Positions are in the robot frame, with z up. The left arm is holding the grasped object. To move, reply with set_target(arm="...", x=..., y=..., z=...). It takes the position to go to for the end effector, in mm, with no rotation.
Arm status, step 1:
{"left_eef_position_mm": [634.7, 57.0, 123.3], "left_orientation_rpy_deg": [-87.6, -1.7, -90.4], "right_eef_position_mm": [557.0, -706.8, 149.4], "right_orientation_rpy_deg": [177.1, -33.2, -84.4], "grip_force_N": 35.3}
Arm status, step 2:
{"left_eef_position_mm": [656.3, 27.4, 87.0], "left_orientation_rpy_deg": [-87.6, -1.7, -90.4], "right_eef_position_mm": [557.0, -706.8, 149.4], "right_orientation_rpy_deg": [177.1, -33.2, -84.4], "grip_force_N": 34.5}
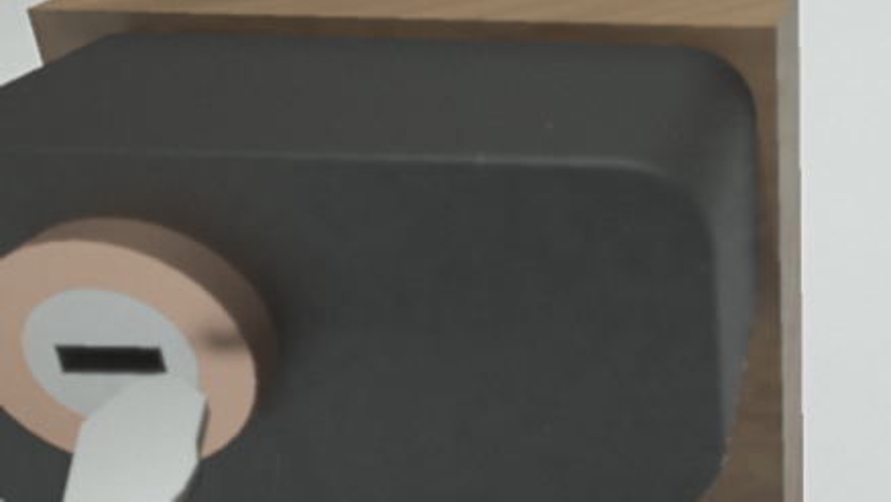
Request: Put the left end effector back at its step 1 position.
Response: set_target(arm="left", x=634.7, y=57.0, z=123.3)
